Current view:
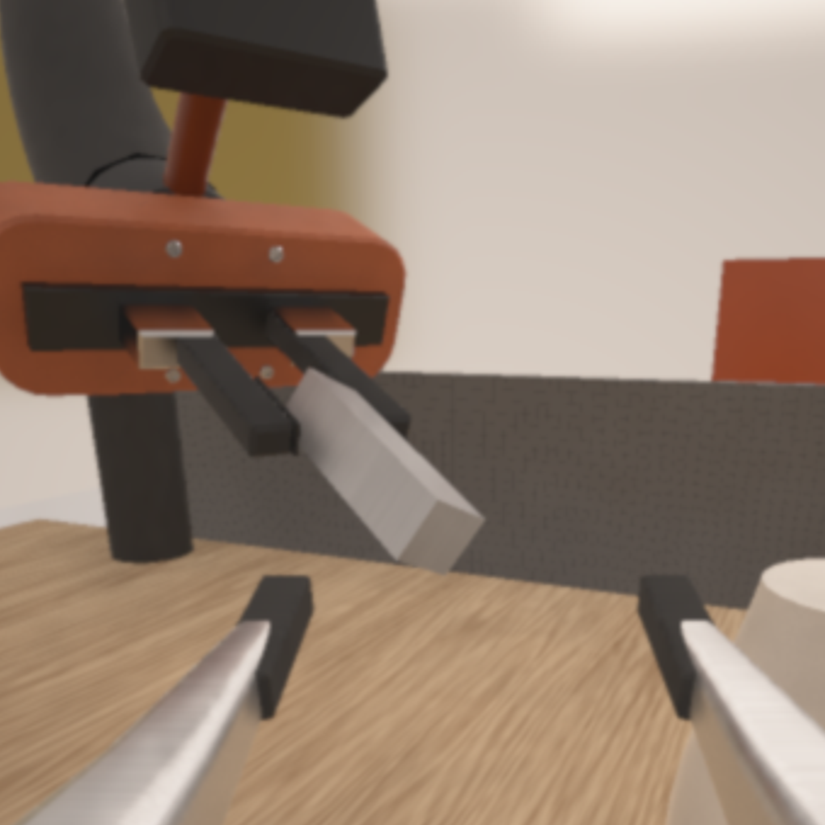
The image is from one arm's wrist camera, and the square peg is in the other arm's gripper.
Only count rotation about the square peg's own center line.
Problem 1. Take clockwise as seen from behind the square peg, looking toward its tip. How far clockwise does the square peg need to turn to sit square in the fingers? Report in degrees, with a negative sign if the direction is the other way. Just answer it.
26.7
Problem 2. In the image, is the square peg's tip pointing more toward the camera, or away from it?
toward
